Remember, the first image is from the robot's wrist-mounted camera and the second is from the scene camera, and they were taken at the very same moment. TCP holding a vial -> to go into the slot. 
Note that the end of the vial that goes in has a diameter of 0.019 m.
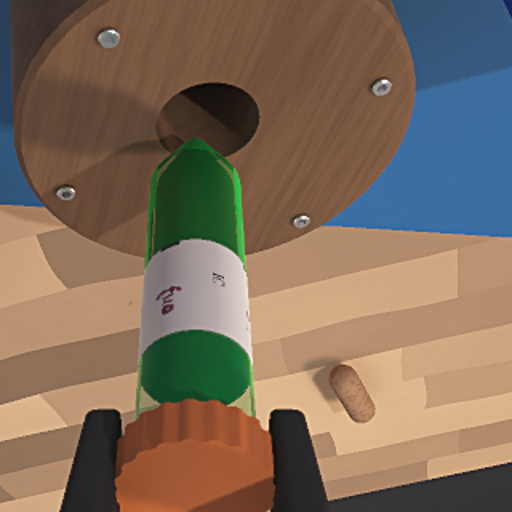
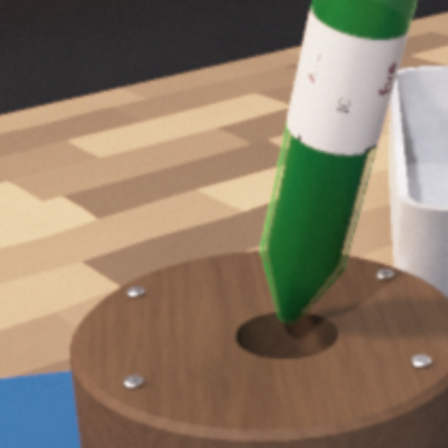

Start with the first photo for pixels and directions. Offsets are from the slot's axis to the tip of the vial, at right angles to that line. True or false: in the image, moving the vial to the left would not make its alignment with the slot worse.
False

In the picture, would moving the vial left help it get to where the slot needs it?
No

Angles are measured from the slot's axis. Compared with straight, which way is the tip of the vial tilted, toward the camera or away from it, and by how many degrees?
Away from the camera, 16°

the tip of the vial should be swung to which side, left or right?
left

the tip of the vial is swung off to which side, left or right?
right

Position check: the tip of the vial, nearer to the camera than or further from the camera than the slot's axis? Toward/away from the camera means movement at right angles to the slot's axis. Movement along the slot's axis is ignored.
further

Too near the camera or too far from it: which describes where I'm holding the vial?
Too far from it.
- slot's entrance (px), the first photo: (208, 124)
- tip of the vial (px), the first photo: (195, 147)
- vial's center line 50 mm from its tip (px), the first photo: (195, 287)
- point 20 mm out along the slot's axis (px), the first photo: (221, 191)
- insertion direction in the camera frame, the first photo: [-0.13, -0.84, 0.53]
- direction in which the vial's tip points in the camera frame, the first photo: [0.00, -0.68, 0.73]
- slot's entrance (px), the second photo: (286, 334)
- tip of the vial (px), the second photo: (288, 318)
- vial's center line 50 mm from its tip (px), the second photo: (335, 121)
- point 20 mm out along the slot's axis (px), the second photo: (284, 250)
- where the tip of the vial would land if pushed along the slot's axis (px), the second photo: (288, 321)
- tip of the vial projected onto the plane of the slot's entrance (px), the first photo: (194, 144)

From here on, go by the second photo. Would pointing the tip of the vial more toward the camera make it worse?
No
